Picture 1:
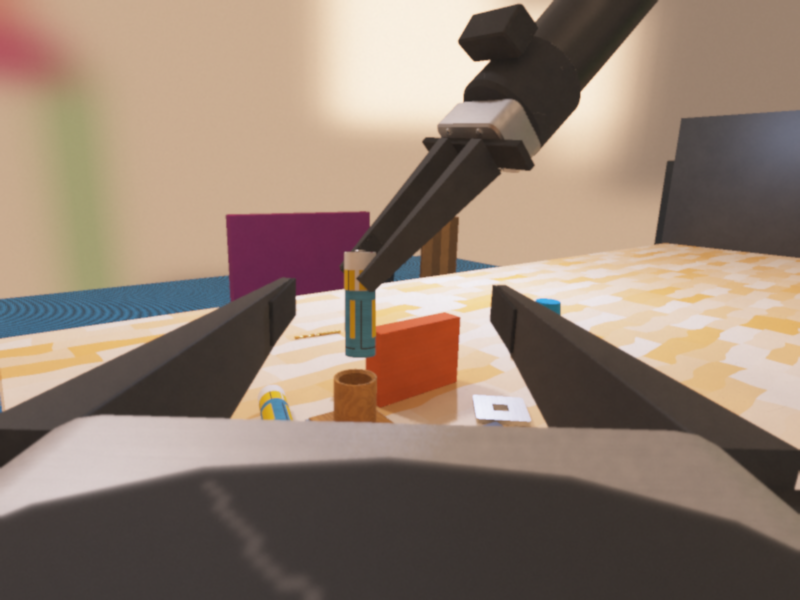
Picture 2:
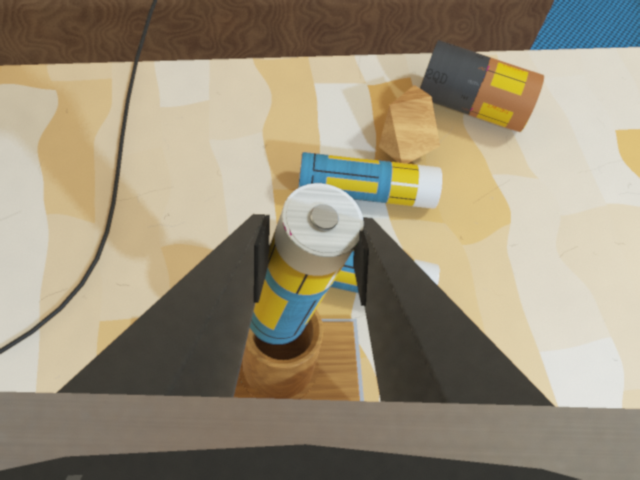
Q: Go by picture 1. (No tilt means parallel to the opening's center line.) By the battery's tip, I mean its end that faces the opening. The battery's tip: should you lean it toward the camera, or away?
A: away
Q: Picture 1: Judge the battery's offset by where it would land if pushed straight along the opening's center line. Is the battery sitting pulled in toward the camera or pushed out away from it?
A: Pulled in toward the camera, 1.7 mm.
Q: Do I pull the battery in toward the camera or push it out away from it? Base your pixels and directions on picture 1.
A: Push it out away from the camera, 1.7 mm.
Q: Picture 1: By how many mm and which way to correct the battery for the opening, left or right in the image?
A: 3.3 mm left
